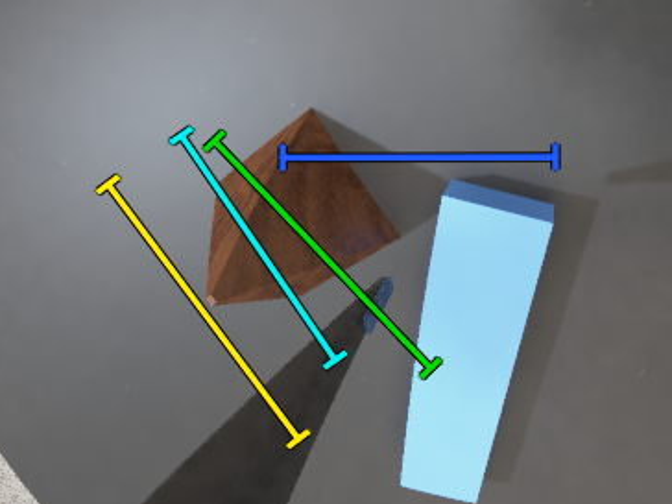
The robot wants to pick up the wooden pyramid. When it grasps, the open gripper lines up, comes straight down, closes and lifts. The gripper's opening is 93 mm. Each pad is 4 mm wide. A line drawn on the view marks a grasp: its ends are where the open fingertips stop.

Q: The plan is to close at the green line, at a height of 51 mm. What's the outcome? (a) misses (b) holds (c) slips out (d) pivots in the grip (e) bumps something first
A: a
